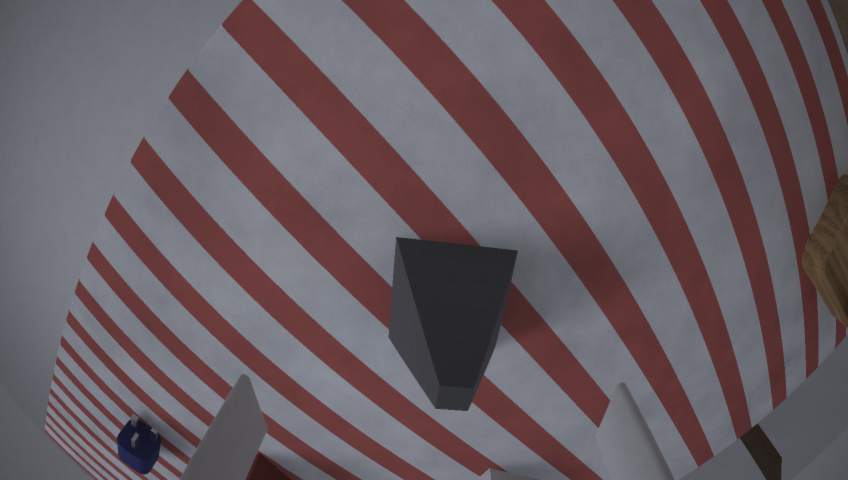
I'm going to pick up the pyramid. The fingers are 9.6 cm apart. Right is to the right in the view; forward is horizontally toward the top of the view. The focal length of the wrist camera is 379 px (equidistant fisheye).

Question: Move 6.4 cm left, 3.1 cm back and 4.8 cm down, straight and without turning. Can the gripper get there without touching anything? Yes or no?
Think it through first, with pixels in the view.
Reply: Path of the gripper's tip: (431, 420) to (284, 373)
Height above the table: 10.0 cm to 5.3 cm
After 5.2 cm, a finger hits the pyramid at (467, 387).
Answer: No
